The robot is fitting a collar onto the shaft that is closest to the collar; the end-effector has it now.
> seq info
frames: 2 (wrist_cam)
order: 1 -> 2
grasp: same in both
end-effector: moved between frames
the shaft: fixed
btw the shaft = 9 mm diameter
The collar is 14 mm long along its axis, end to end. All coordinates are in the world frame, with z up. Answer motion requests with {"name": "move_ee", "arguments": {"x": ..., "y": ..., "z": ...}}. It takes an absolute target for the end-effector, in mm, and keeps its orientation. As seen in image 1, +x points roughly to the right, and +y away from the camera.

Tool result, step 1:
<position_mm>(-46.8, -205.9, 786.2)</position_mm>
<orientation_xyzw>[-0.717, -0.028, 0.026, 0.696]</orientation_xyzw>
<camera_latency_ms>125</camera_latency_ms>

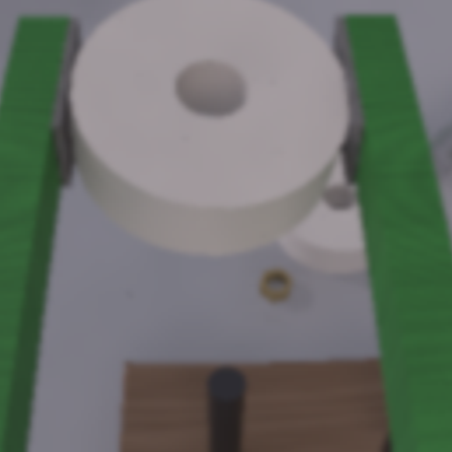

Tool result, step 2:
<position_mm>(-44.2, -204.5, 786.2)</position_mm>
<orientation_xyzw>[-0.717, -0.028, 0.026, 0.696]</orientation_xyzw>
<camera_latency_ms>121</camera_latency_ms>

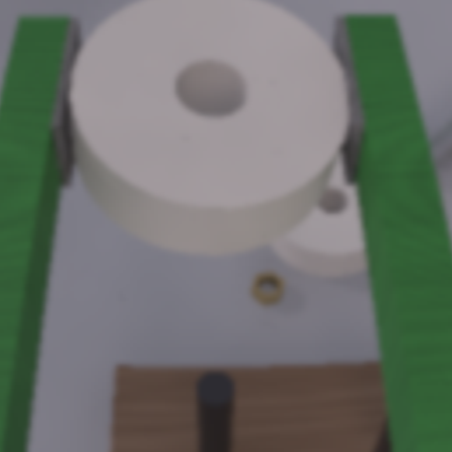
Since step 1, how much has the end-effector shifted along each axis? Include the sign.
(2.6, 1.4, 0.0)
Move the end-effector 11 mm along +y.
{"name": "move_ee", "arguments": {"x": -44.2, "y": -193.5, "z": 786.2}}
